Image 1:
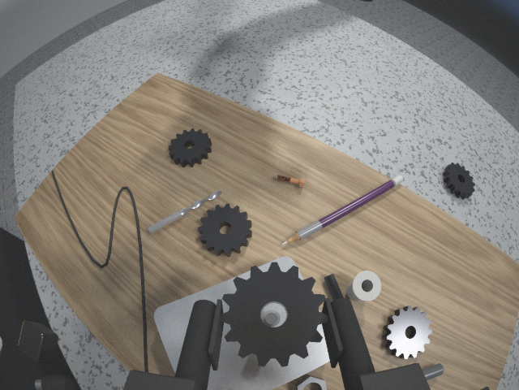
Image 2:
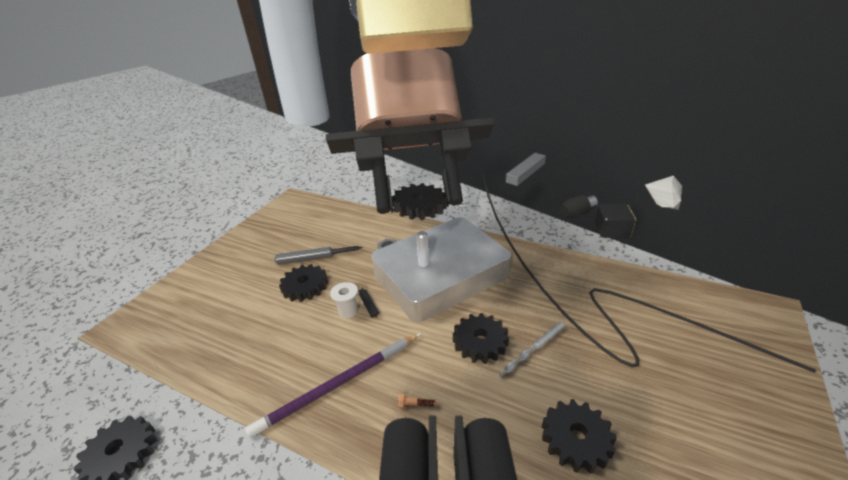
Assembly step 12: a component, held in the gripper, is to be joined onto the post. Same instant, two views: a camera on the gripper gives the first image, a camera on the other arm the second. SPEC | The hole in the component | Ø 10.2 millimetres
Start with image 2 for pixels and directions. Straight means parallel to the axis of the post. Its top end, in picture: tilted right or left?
right
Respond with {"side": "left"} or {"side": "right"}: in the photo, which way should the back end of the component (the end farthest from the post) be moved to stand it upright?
{"side": "left"}
